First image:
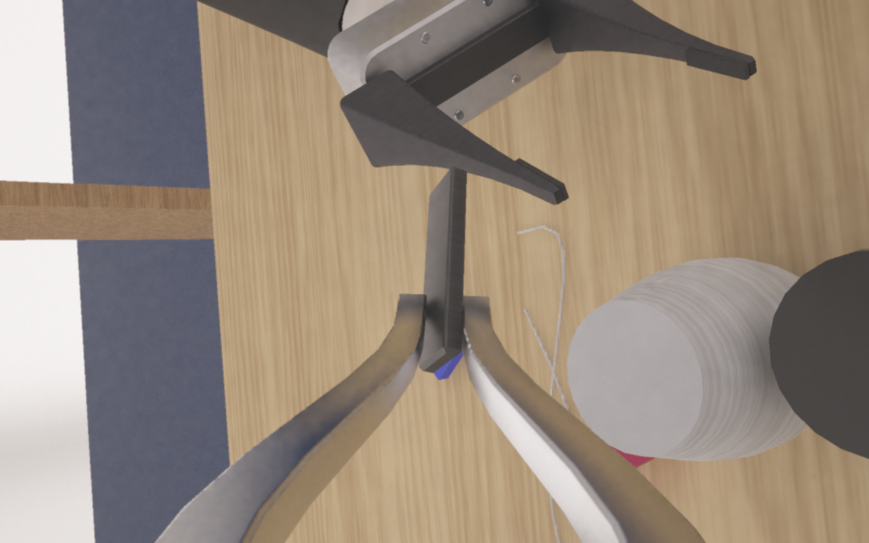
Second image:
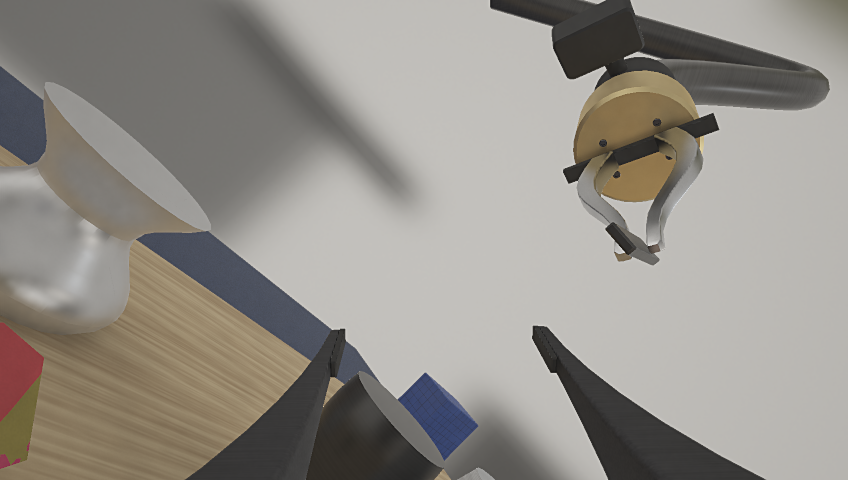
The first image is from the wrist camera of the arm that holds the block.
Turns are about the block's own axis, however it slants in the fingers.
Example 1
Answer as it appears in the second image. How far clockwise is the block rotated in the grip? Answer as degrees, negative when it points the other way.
-24.2
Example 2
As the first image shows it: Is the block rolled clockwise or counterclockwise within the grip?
Clockwise
